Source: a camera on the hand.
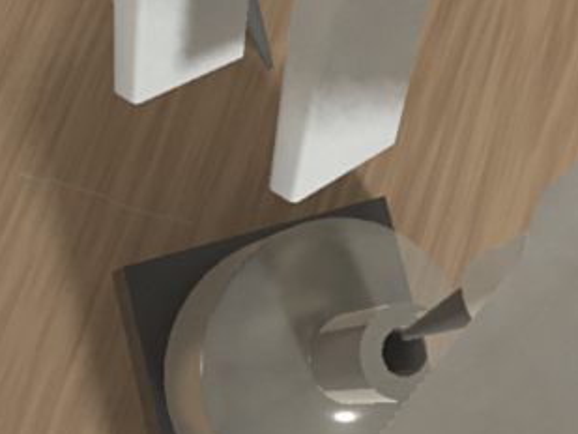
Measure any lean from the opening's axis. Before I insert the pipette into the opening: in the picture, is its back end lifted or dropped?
Lifted
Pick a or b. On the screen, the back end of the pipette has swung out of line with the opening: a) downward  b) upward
b
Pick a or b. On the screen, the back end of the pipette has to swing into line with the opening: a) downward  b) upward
a
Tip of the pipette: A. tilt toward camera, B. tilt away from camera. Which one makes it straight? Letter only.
B
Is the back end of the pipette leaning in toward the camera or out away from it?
away
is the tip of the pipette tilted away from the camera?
no
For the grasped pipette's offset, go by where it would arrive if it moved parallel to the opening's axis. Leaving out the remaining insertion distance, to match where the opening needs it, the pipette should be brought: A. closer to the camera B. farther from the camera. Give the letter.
B
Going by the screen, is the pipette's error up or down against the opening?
The error is up on the screen.
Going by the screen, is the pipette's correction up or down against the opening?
The correction is down on the screen.
